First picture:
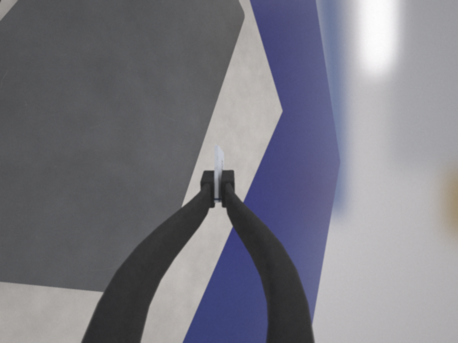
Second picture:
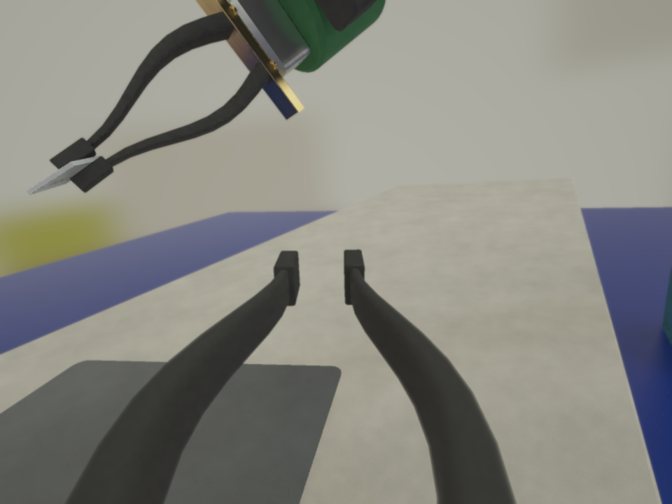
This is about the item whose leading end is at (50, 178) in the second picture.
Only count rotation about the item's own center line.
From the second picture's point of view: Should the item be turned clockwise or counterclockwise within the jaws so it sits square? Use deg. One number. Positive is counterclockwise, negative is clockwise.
+6
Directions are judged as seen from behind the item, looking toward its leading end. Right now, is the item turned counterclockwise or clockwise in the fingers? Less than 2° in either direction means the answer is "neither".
Counterclockwise
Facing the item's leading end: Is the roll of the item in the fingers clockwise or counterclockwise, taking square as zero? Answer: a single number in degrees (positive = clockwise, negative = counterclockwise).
+6
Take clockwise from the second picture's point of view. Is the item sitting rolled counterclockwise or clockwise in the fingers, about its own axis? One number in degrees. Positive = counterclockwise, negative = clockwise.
-6
